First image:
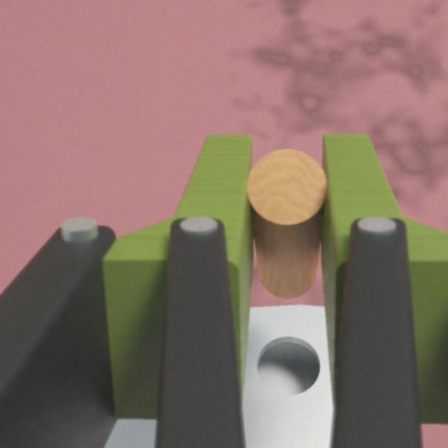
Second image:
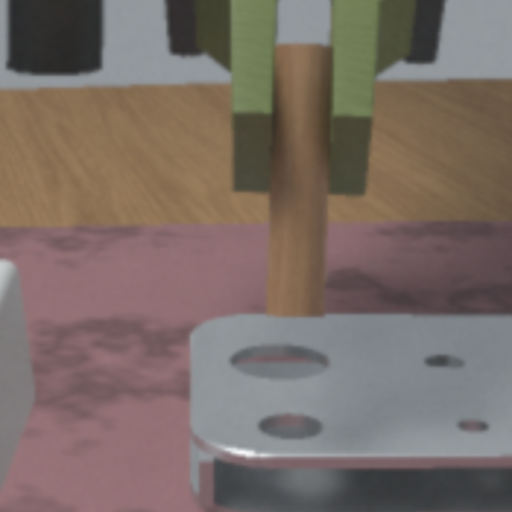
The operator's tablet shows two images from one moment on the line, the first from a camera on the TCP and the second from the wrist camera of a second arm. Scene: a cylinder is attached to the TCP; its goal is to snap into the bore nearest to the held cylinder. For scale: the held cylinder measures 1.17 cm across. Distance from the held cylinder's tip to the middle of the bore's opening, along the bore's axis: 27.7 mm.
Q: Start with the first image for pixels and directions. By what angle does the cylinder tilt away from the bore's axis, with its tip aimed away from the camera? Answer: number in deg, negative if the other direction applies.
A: 16
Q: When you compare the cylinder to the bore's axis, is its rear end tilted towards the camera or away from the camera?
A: Towards
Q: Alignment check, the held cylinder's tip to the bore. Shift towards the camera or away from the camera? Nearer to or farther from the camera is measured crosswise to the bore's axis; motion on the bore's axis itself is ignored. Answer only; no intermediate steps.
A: Towards
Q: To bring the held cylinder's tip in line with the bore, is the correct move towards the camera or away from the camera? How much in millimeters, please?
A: 8.4 mm towards
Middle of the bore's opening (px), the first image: (288, 365)
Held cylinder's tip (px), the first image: (287, 270)
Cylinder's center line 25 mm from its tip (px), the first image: (287, 237)
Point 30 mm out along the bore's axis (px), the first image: (288, 302)
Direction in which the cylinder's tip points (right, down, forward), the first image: [0.08, 0.29, 0.95]
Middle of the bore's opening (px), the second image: (290, 426)
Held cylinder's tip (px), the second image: (295, 316)
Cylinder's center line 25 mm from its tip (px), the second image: (299, 191)
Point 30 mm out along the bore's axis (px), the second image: (294, 292)
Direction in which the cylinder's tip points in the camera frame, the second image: [-0.03, 1.00, 0.03]
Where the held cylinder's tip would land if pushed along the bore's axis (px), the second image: (291, 442)
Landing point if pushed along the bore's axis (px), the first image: (287, 330)
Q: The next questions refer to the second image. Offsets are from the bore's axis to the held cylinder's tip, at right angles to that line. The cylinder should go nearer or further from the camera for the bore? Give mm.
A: Further, 8.4 mm.
